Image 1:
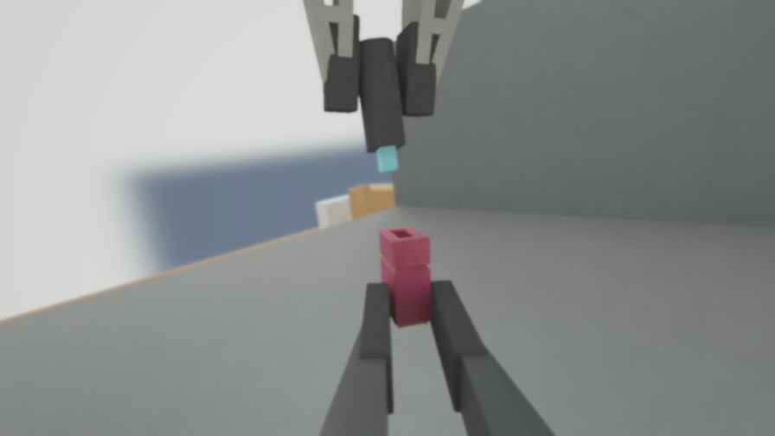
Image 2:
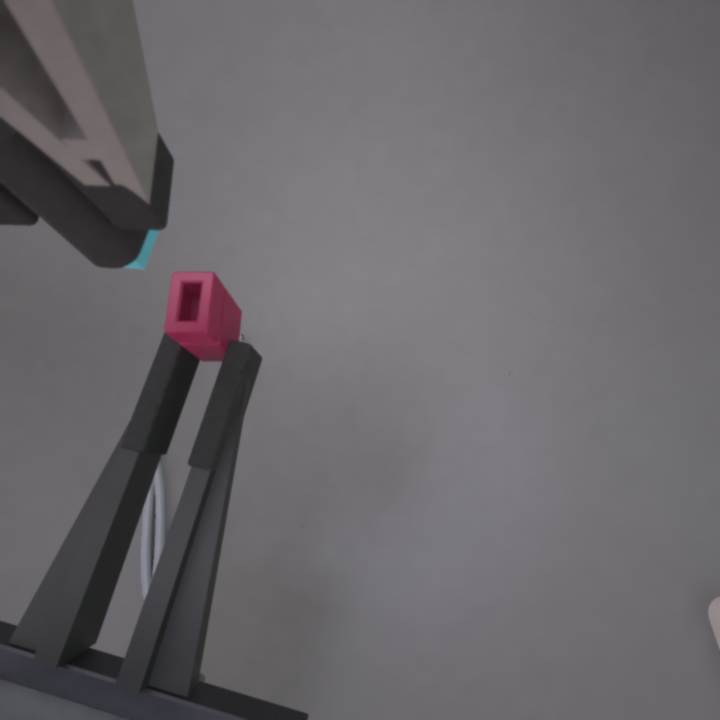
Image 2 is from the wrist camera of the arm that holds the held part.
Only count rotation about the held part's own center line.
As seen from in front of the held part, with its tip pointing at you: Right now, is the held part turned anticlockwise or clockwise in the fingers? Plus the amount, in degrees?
Anticlockwise, 8 degrees
